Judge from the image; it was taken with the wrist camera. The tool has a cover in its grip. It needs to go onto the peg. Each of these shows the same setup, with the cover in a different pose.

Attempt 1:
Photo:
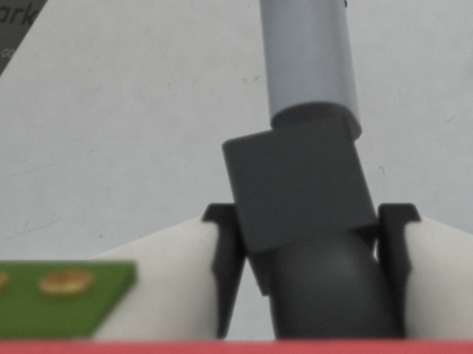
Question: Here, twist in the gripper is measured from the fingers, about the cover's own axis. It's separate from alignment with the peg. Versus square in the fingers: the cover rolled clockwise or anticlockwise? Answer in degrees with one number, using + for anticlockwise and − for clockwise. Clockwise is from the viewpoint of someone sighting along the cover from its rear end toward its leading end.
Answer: +2
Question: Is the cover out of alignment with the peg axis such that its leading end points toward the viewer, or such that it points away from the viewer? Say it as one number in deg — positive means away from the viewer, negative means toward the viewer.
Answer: +2
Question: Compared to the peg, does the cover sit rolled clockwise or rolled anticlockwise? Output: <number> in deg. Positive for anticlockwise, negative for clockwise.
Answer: -17
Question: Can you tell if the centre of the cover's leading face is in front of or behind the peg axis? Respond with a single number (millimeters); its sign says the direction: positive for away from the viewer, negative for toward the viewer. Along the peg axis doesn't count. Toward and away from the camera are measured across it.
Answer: +0.7
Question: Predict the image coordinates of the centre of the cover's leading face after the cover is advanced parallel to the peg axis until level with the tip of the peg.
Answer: [285, 133]

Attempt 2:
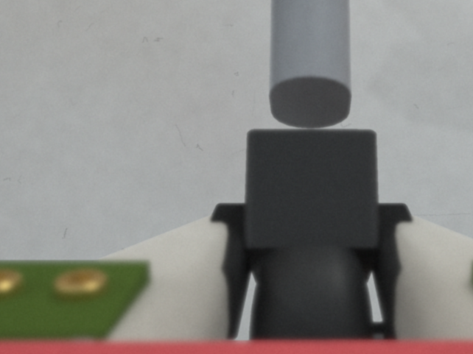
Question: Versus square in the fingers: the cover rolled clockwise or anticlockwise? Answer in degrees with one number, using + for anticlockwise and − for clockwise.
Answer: 0
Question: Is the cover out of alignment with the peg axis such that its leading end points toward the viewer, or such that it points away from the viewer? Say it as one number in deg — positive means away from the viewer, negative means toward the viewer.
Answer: 0
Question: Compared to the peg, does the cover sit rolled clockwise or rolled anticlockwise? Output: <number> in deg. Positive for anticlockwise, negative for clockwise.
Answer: 0
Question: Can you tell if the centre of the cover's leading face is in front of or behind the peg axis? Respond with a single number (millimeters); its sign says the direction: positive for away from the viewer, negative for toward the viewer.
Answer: -0.3
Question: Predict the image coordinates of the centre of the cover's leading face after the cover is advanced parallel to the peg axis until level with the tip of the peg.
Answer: [311, 103]

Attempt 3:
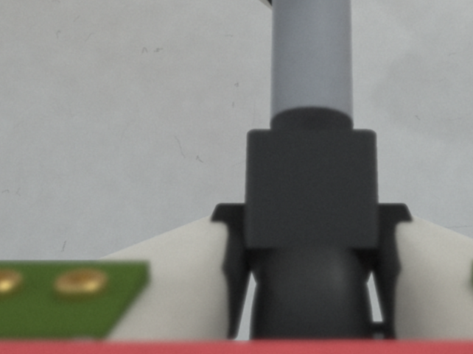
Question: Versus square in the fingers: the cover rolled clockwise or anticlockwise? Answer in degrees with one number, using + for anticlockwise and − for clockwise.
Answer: 0
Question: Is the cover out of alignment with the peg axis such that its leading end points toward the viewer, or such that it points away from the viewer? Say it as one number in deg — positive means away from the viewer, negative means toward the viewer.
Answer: 0
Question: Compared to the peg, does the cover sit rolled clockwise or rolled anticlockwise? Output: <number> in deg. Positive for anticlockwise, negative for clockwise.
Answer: 0
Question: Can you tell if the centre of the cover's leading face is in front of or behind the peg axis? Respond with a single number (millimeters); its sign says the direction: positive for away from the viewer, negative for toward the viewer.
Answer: 0.0
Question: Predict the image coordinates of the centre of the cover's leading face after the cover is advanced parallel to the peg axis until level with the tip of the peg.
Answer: [311, 132]

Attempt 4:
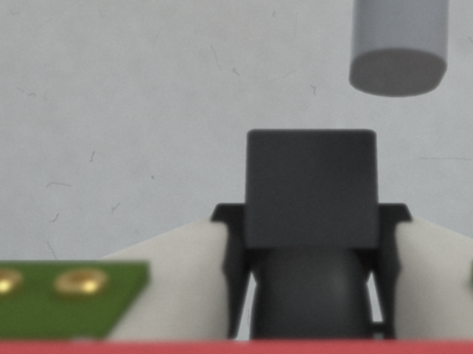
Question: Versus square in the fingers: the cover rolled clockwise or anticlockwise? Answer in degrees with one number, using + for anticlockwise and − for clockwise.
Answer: 0
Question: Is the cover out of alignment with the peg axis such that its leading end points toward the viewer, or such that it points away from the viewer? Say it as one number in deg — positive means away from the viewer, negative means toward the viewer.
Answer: +8
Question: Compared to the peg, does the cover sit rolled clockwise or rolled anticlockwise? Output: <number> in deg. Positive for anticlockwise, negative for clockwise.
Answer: 0
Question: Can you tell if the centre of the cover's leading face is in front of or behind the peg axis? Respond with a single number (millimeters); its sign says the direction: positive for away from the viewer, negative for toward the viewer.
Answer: +13.9
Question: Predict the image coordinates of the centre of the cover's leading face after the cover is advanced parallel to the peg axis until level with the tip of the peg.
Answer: [315, 101]

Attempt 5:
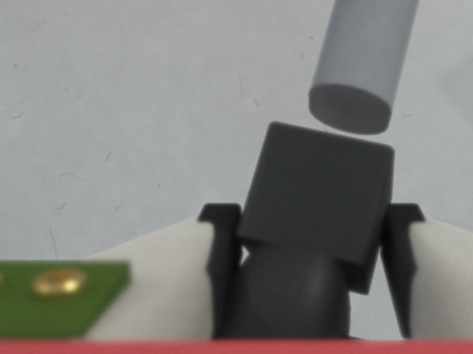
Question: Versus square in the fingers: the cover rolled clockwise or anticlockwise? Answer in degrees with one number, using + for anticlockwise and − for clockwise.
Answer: +6
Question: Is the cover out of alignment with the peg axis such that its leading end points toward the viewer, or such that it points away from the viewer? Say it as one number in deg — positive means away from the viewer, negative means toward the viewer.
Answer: +1
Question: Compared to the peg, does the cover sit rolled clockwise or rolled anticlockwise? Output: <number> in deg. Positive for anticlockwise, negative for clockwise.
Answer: +5
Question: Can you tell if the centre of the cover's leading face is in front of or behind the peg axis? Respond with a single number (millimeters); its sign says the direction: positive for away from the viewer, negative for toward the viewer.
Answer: +2.7
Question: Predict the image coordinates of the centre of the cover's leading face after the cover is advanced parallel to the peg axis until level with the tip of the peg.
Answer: [348, 117]

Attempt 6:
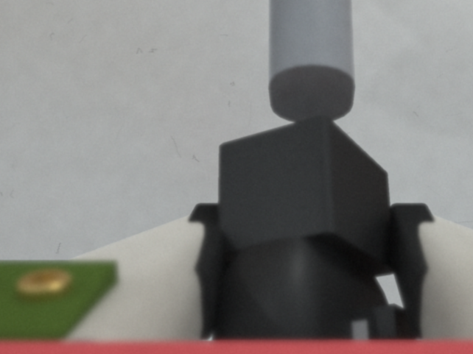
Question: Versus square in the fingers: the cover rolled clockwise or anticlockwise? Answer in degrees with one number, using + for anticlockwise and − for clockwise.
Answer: +28
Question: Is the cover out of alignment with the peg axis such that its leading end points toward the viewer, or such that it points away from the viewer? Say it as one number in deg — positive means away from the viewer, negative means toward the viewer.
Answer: +2
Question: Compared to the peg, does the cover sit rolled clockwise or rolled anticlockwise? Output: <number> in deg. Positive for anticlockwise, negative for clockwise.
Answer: +28
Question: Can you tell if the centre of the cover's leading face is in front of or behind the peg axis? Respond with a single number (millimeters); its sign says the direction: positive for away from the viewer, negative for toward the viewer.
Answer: +6.0
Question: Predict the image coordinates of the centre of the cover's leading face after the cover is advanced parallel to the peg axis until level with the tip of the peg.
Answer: [307, 113]

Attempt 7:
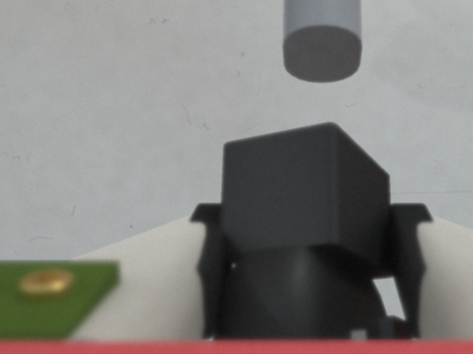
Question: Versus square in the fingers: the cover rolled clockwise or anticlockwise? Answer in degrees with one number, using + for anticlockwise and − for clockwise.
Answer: +25
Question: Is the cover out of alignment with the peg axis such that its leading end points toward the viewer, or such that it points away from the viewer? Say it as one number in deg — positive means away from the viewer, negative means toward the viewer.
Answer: 0
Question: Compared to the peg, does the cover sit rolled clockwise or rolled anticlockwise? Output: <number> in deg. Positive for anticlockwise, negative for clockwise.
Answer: +25
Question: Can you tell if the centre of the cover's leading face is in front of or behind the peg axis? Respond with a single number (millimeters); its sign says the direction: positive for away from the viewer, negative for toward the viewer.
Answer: -1.2
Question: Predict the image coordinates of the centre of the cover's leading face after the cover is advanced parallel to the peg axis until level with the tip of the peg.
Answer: [311, 52]

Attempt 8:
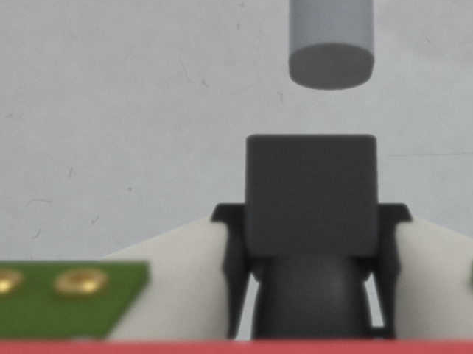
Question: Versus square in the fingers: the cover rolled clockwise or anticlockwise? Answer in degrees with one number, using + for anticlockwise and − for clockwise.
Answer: 0
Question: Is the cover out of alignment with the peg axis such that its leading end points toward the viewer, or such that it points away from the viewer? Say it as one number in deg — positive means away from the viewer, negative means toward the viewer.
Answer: +3
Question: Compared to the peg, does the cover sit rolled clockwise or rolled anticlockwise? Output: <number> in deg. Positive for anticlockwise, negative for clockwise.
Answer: 0
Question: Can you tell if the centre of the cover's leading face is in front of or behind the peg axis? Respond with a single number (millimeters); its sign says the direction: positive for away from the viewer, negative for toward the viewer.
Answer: +3.9
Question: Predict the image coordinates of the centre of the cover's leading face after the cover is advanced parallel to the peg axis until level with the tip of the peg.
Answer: [311, 77]
